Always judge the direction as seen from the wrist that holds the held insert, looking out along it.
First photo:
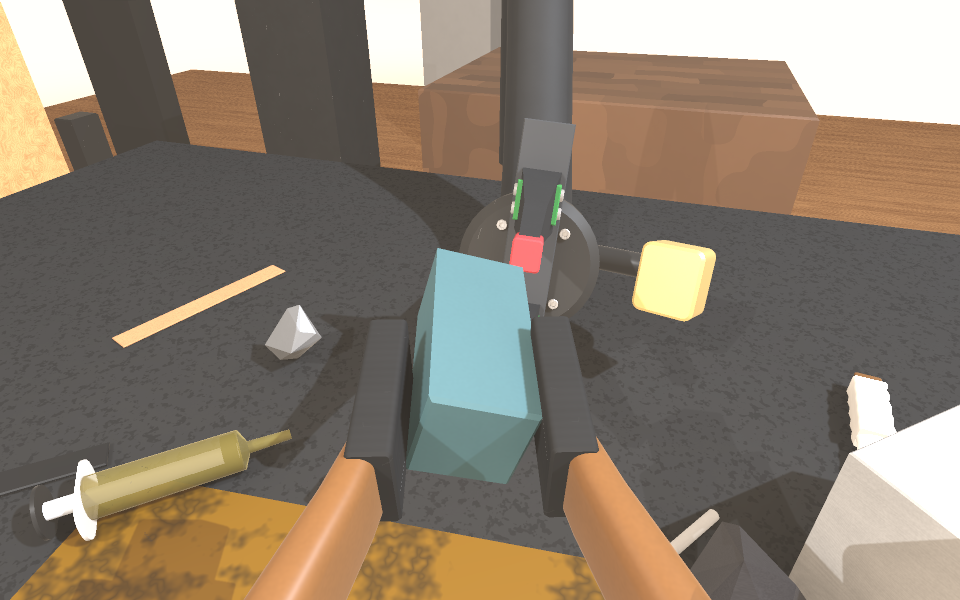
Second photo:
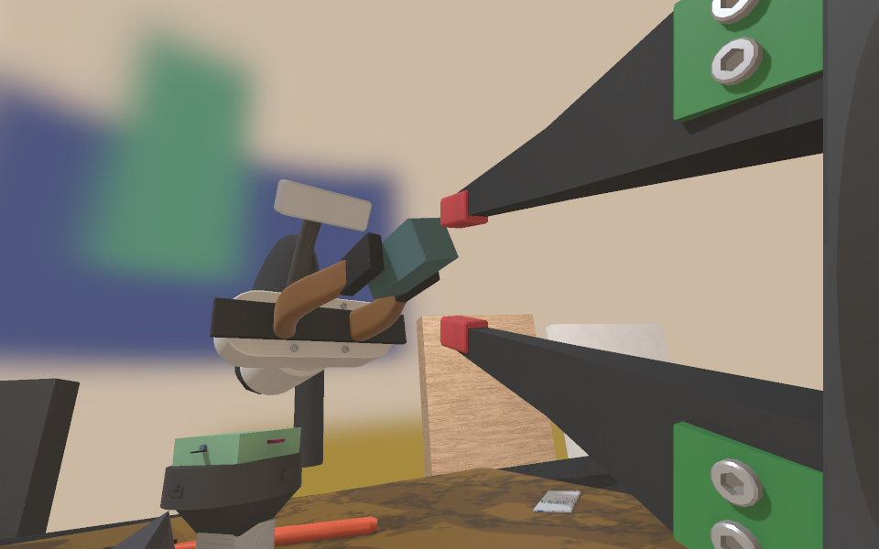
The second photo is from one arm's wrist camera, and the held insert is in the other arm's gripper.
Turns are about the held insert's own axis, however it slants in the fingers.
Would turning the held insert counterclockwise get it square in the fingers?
yes
